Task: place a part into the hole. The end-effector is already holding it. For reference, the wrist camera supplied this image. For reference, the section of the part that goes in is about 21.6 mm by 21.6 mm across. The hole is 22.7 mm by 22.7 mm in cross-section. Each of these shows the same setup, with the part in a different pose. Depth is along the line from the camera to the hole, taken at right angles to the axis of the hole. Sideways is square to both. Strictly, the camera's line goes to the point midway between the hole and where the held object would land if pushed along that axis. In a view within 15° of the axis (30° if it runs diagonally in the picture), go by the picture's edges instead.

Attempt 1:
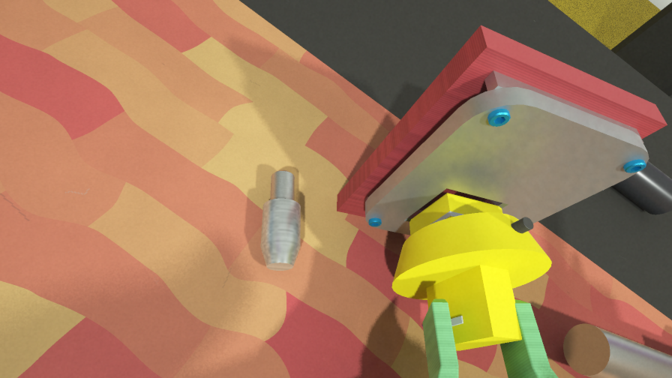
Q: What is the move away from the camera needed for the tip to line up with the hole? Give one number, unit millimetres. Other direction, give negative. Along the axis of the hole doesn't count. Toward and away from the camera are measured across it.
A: 0.4
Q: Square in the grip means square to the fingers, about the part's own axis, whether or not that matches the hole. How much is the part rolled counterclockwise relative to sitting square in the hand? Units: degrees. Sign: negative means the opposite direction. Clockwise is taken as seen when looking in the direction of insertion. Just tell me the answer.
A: -24.7
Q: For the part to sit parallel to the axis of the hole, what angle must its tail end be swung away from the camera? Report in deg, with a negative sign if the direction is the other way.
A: 0.0
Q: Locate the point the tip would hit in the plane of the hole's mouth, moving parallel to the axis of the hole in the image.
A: (453, 212)
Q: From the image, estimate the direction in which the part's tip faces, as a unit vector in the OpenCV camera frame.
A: [0.02, -0.86, 0.51]

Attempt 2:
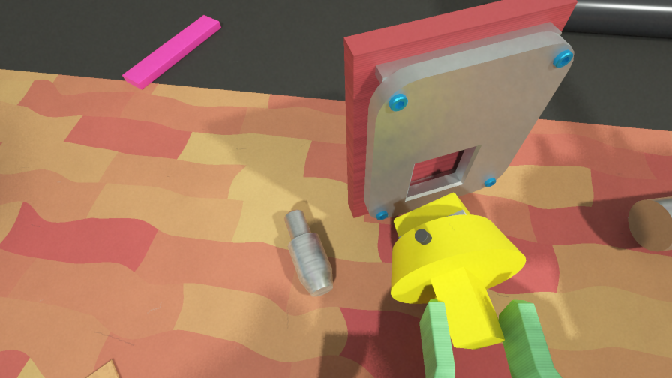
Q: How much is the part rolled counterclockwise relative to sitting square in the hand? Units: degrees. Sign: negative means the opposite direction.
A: 29.8
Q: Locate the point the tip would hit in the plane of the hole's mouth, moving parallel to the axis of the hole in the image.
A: (417, 185)
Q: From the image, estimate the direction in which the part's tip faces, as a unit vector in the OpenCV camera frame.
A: [-0.20, -0.83, 0.52]

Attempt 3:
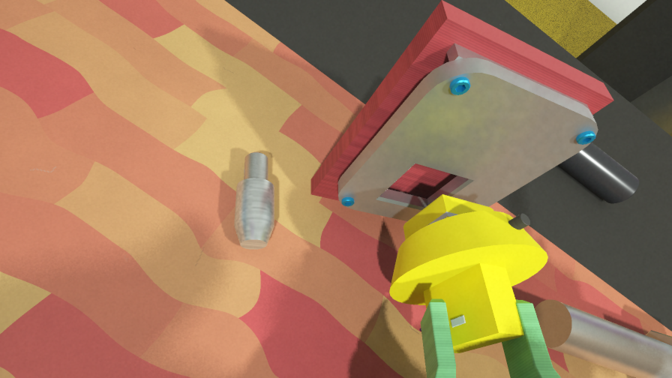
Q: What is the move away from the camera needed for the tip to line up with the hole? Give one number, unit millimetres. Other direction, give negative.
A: -3.7
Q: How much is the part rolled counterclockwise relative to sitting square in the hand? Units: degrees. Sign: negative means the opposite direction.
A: -28.1
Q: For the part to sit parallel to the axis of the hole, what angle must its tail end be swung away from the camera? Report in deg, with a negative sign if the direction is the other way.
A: 1.4
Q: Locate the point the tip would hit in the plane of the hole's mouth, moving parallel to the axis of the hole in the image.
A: (441, 192)
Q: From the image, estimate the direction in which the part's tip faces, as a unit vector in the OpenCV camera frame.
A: [-0.04, -0.83, 0.56]

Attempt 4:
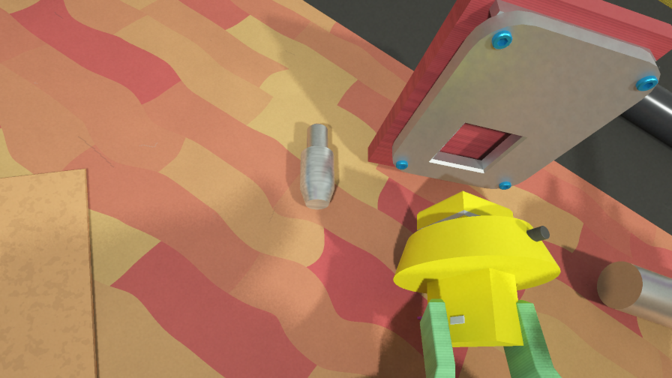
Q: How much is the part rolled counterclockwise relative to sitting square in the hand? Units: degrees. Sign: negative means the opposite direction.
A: -30.0
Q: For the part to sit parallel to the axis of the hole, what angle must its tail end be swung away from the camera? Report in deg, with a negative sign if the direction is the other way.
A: -1.2
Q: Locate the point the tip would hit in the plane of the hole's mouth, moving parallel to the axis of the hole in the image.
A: (454, 151)
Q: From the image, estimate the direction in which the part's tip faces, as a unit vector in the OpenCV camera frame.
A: [0.09, -0.89, 0.45]

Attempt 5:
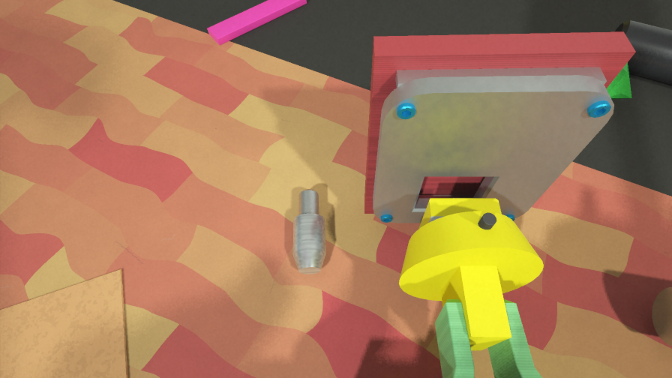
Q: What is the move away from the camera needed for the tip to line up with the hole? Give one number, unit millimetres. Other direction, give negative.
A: 0.0
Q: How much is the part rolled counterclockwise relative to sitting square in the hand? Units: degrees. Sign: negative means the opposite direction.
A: 0.0
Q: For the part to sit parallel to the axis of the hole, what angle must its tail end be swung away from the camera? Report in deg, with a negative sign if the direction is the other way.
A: 0.0
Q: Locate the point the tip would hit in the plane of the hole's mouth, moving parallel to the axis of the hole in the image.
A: (452, 195)
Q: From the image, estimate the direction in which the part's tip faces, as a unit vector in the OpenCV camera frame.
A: [0.02, -0.86, 0.51]

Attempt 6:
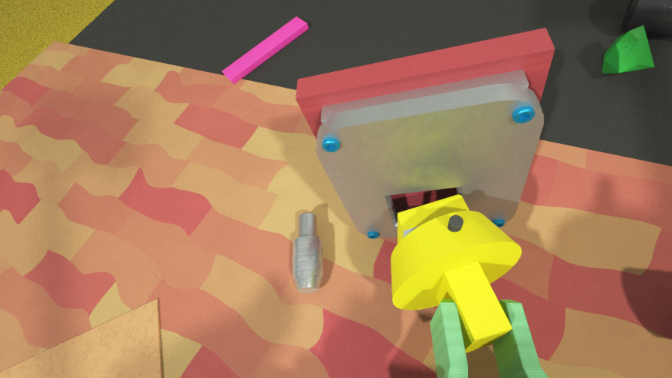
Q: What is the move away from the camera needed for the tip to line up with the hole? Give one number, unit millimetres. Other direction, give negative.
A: 0.2
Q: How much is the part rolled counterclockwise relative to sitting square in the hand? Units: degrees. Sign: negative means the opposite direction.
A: 6.3
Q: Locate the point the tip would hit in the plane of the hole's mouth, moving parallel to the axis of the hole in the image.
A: (424, 208)
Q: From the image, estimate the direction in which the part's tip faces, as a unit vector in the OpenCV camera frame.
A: [-0.26, -0.80, 0.54]

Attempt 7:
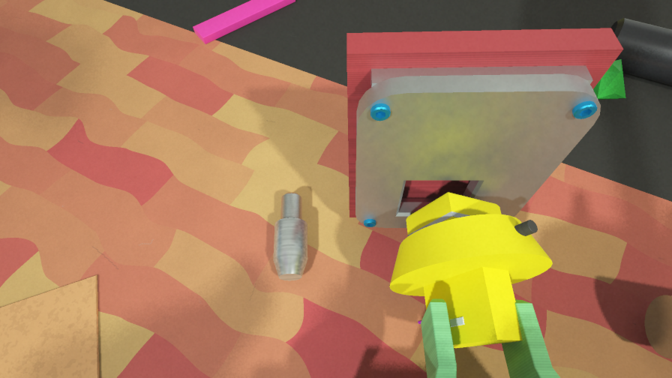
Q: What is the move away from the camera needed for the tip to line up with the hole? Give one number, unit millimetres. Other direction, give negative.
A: -3.4
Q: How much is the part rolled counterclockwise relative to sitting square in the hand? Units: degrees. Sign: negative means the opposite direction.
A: -28.5
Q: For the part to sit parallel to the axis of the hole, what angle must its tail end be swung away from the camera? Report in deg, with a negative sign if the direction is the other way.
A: -3.7
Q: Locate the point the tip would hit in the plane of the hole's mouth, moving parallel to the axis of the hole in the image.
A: (449, 202)
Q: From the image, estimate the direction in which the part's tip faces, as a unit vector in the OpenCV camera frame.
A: [-0.02, -0.89, 0.46]

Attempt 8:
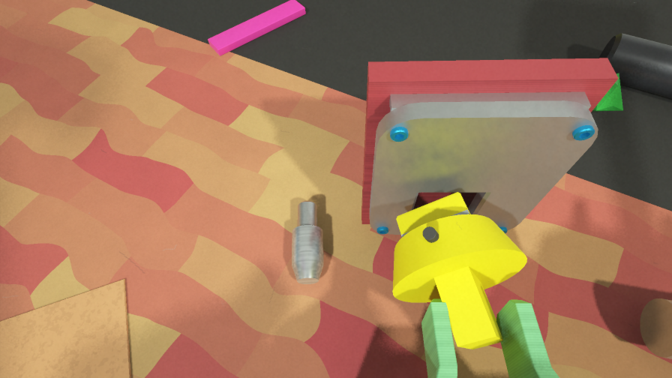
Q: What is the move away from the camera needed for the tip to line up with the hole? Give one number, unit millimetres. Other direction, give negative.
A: 7.3
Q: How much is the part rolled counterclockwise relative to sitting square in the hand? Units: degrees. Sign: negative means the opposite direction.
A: 25.7
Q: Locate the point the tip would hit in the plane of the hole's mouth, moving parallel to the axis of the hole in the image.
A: (432, 201)
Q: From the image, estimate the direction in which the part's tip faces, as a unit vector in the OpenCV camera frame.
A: [-0.19, -0.84, 0.51]
